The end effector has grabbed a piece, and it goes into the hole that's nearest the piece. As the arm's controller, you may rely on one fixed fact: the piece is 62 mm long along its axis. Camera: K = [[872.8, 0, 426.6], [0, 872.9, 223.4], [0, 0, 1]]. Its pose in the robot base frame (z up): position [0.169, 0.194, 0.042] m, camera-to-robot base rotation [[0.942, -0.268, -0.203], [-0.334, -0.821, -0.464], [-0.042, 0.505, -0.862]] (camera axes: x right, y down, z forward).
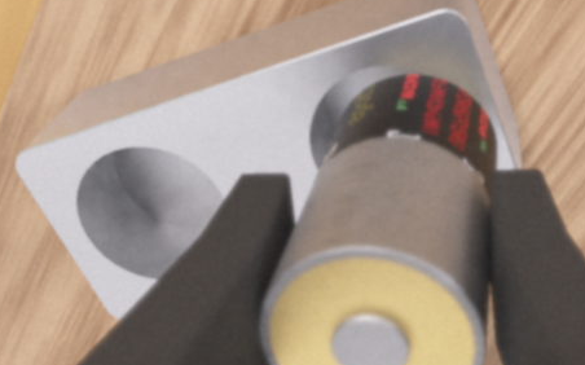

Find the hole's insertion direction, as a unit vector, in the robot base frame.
[0.00, 0.00, -1.00]
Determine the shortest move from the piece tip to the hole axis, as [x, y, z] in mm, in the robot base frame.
[-7.0, -1.2, 0.0]
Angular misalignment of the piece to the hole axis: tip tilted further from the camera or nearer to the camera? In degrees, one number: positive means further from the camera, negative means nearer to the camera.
-2
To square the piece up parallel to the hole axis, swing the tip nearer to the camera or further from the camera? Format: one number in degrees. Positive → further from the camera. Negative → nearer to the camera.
+2
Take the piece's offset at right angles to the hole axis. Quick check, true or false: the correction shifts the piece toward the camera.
False
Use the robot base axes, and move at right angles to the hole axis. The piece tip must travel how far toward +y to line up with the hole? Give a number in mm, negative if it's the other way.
-1
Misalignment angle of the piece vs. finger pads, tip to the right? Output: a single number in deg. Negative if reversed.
+4
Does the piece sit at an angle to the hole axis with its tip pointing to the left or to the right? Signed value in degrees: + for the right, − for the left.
+3
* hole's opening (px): (390, 143)
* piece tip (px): (416, 149)
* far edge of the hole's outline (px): (380, 213)
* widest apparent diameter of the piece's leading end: 162 px
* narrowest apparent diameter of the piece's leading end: 143 px
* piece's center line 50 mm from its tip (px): (381, 298)
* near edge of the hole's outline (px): (401, 66)
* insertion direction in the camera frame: [0.04, -0.50, 0.86]
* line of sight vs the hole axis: 26°
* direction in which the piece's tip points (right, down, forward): [0.10, -0.53, 0.84]
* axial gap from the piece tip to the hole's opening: 10 mm
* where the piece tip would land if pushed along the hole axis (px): (419, 129)
